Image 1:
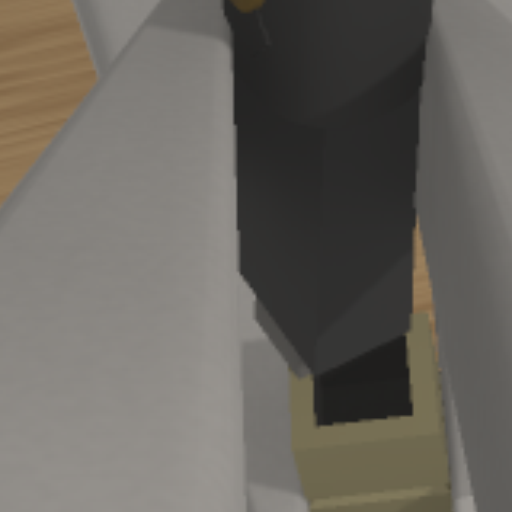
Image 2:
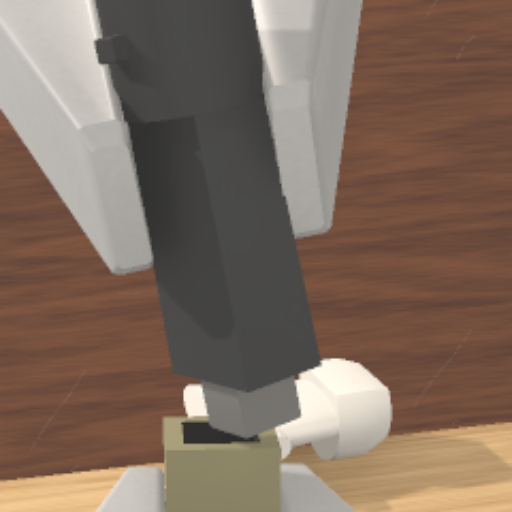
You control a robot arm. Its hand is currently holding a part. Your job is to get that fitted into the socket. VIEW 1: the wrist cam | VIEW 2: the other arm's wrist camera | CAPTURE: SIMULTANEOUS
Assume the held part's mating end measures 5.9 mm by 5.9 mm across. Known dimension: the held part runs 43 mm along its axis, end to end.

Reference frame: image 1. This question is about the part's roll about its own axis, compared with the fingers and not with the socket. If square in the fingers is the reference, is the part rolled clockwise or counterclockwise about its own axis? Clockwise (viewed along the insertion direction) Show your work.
Across its tip, its midline runs from (276, 351) to (348, 317)
Square in the fingers, that would run from (270, 334) to (355, 334)
So it's rolled about 29° counterclockwise
So: counterclockwise
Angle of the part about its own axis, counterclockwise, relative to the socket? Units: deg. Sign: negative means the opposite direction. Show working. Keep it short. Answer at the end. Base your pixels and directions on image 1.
Across its tip, its midline runs from (276, 351) to (348, 317)
Matched to the socket, that would run from (270, 334) to (355, 334)
So it's rolled about 29° counterclockwise
So: 29
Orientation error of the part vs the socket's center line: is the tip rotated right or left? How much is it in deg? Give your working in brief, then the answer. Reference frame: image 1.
Tip at (312, 334)
30 mm back along its center line: (325, 28)
If it were straight, that would be at (235, 35)
The difference has a component of 88.8 px right
At about 16.26 px/mm, that's 88.8 / 16.26 = 5.5 mm
Its rear end leans asin(5.5 / 30) = 11° that way, so its tip points left
So: left, 11°
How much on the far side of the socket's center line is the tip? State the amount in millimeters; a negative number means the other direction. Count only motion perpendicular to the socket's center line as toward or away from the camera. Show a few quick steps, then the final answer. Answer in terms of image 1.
Image 1: tip at (312, 334), socket at (361, 379)
Image 2: tip at (255, 422), socket at (220, 432)
Let g be the gap along the axis, d the offset away from image 1's camera, and s the offset to the right in image 1
s ≈ -2.5 mm
In image 1 it looks 3.7 mm out along the axis: 0.6 g + 0.8 d + 0.01 s = 3.7
In image 2 it looks 0.8 mm out along the axis: 0.95 g - 0.29 d - 0.06 s = 0.8
Solving: g = 1.7 mm, d = 3.4 mm
So: 3.4
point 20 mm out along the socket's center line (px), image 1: (315, 190)
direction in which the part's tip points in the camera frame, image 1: [0.00, 0.78, 0.62]
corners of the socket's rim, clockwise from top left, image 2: (181, 421), (254, 420), (260, 442), (184, 444)
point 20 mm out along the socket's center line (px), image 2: (218, 212)
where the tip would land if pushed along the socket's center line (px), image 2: (255, 441)
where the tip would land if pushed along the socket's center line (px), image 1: (316, 349)
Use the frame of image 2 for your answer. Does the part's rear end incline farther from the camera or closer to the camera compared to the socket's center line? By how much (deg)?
closer, 1°
